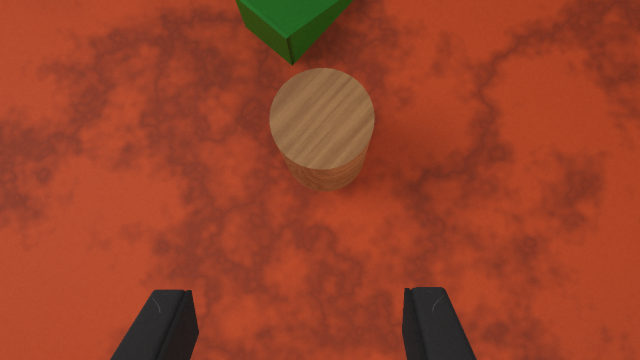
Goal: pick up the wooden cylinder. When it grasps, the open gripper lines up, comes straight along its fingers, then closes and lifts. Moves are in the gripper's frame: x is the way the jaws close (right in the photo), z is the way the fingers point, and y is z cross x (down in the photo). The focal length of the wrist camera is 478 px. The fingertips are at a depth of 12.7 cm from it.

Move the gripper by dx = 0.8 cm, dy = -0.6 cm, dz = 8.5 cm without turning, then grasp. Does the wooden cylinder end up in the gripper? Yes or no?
No
